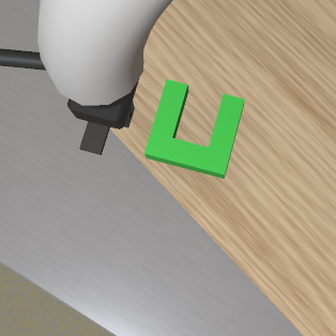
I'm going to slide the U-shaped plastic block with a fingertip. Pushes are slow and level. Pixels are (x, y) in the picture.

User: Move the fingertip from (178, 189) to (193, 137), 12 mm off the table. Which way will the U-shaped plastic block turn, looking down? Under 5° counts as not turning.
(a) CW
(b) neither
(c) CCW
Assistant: b
